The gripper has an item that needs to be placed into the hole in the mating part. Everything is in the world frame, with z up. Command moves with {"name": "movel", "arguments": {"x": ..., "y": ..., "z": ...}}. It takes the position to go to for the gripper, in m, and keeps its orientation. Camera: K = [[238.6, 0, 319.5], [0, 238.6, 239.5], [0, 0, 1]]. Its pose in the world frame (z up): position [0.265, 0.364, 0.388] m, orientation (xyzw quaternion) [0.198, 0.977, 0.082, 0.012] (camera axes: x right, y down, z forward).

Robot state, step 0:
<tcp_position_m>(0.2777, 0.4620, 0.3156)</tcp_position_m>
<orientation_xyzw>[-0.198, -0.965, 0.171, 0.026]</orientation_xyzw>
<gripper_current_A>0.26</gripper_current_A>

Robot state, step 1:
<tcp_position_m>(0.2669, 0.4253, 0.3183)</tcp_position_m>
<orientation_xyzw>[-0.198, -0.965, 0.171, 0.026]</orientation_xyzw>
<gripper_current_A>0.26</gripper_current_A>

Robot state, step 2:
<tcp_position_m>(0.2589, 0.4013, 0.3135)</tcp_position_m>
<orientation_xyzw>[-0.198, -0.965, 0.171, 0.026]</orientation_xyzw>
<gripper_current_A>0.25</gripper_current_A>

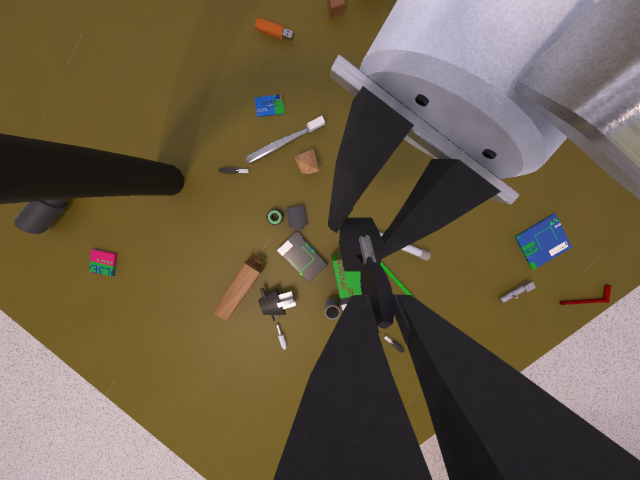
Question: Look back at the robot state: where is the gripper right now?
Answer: (0.2589, 0.4013, 0.3135)

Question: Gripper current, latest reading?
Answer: 0.25 A

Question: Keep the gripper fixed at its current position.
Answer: {"name": "movel", "arguments": {"x": 0.2589, "y": 0.4013, "z": 0.3135}}

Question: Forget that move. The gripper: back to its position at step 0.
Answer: {"name": "movel", "arguments": {"x": 0.2777, "y": 0.4620, "z": 0.3156}}
